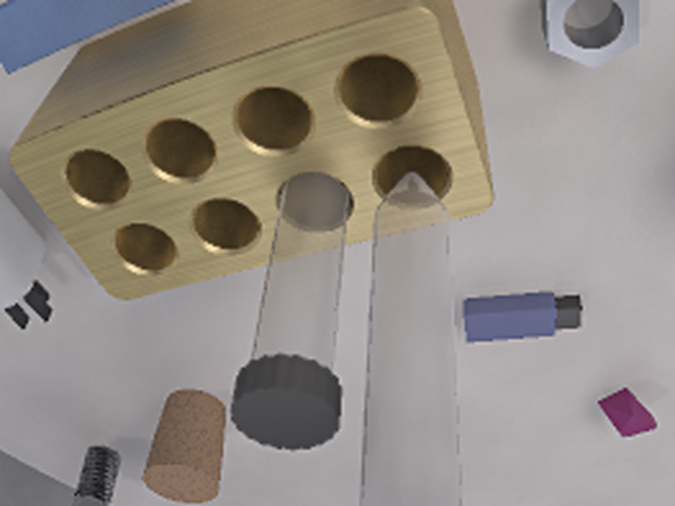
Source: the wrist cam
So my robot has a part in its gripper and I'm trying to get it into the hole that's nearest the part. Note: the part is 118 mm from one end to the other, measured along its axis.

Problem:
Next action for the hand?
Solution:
It's lined up and straight, so push it straight in.
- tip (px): (411, 179)
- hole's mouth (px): (412, 178)
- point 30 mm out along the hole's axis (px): (412, 263)
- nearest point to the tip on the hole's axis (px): (412, 178)
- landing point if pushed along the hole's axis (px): (411, 179)
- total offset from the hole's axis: 0 mm
